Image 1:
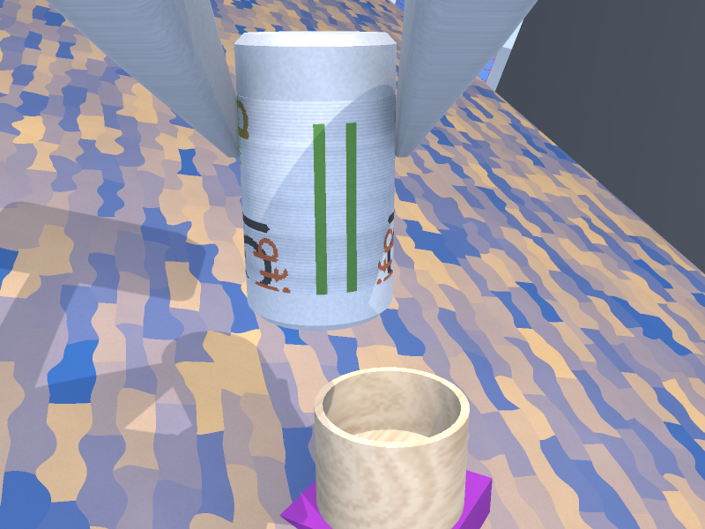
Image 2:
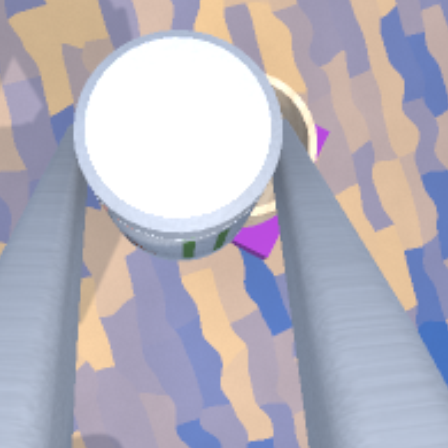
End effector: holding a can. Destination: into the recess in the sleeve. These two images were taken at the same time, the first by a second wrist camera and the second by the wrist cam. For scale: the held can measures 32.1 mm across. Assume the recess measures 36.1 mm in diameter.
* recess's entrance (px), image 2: (242, 142)
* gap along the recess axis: 3.53 cm
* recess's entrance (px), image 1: (391, 403)
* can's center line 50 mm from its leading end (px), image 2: (178, 137)
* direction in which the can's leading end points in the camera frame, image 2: [-0.03, 0.38, 0.93]
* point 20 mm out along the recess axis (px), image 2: (248, 125)
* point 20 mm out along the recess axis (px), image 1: (392, 333)

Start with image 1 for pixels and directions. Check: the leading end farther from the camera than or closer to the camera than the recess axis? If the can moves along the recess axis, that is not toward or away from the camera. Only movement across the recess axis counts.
closer

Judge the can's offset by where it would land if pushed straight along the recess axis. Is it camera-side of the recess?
Yes.
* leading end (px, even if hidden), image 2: (180, 189)
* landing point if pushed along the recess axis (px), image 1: (323, 441)
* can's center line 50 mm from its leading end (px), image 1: (316, 74)
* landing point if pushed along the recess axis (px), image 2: (180, 209)
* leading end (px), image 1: (320, 305)

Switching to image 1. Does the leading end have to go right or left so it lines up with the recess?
right

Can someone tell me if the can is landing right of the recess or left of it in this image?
It's landing left of it.
